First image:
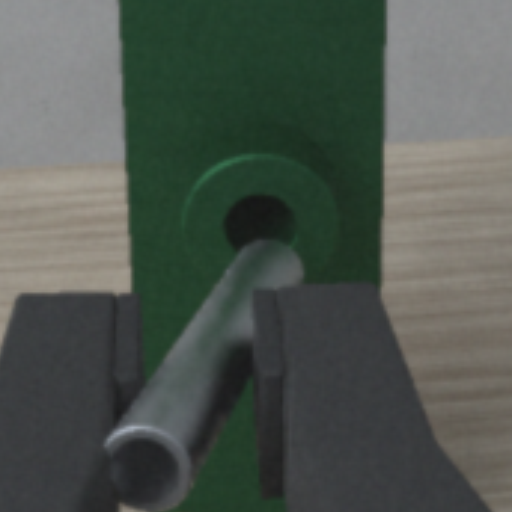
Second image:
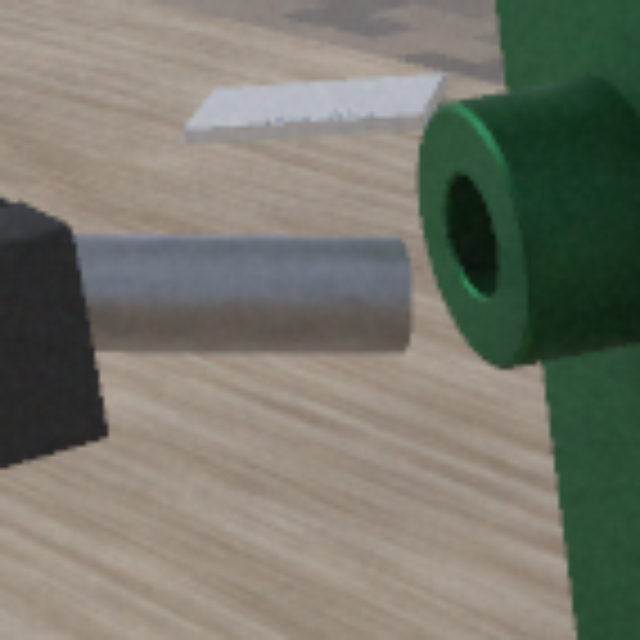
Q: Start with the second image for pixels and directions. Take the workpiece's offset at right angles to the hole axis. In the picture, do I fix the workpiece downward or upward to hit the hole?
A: Fix it upward in the picture.
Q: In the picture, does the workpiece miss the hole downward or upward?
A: It misses downward in the picture.
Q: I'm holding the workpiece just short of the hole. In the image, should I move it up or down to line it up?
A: up
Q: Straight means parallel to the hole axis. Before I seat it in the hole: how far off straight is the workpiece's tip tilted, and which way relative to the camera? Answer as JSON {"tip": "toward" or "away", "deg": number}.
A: {"tip": "toward", "deg": 7.8}
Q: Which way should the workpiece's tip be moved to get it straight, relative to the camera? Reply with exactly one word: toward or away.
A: away
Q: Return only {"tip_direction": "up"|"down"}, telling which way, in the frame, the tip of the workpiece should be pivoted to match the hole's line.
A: {"tip_direction": "up"}
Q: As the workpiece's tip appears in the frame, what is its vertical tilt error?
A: Tip tilted down
